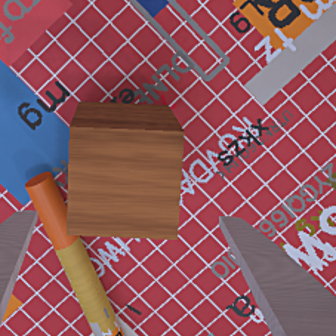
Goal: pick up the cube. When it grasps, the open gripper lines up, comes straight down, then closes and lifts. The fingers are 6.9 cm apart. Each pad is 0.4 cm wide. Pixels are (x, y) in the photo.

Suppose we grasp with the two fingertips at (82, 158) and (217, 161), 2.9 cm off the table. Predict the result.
A finger hits the cube on the way in.
